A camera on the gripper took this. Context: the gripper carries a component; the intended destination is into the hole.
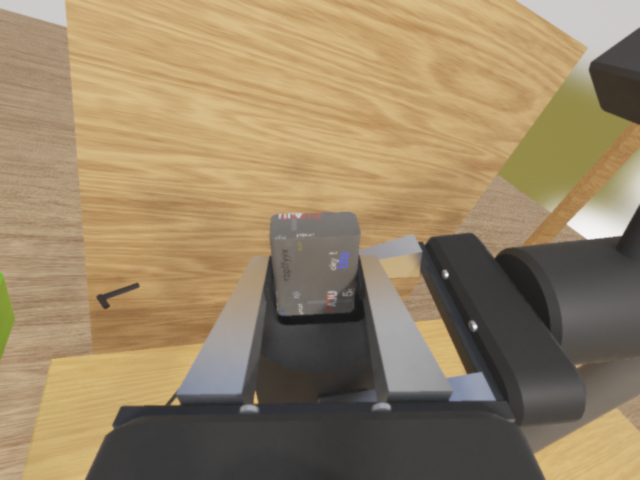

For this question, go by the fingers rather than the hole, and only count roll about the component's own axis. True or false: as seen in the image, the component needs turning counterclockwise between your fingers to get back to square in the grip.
False

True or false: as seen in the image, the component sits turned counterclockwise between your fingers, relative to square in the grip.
True

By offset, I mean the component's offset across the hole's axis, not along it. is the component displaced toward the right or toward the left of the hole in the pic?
toward the left

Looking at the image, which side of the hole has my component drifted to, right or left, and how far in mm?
Left, 2.7 mm
